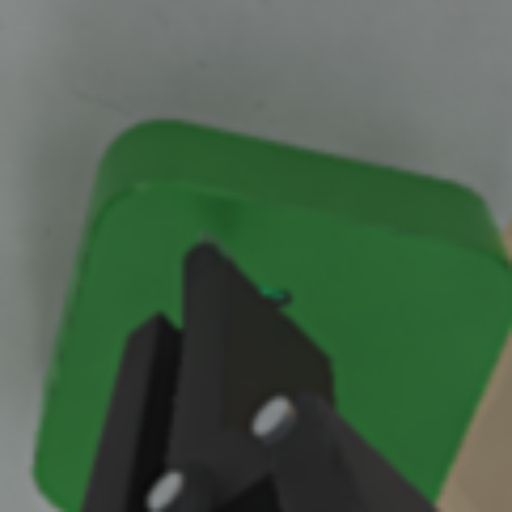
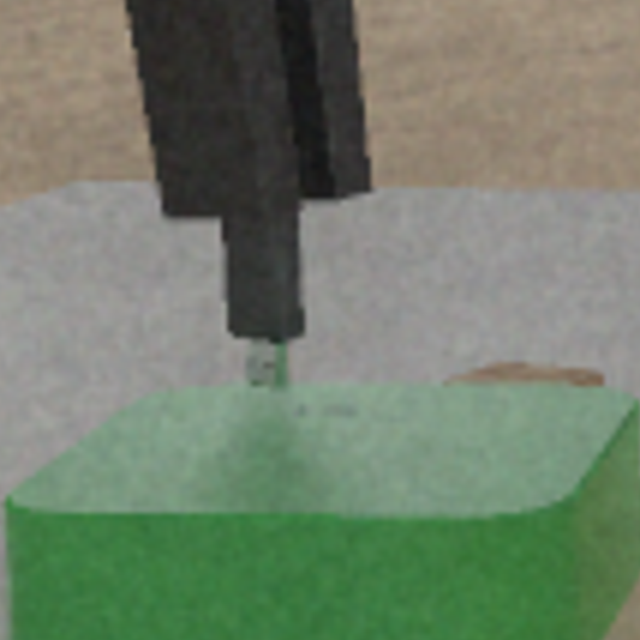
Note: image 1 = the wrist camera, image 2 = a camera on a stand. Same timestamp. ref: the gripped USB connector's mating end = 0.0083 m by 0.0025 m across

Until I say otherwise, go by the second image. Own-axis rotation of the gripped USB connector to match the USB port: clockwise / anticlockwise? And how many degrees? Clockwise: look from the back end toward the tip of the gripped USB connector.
anticlockwise, 32.5 degrees
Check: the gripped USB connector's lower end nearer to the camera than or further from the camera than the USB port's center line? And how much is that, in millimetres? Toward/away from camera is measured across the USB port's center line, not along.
further, 10.8 mm
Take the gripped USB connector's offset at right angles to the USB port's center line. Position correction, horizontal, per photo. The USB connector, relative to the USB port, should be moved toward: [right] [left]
Right
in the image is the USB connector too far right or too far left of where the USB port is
too far left
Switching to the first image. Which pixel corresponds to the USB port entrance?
(265, 295)
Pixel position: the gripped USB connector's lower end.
(217, 246)
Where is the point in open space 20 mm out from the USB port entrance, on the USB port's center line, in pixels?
(273, 369)
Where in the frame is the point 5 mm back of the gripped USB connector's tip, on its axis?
(217, 263)
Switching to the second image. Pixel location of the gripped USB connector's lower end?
(268, 385)
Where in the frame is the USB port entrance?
(326, 411)
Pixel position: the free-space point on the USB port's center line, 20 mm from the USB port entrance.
(319, 266)
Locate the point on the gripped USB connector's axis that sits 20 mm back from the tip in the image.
(261, 243)
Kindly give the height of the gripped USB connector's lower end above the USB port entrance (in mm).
1.7 mm
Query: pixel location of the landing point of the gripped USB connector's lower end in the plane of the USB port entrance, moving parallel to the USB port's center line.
(269, 397)
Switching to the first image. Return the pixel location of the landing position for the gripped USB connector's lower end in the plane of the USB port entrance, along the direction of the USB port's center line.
(216, 241)
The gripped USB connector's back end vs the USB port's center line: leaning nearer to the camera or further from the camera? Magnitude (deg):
further, 0.2 degrees
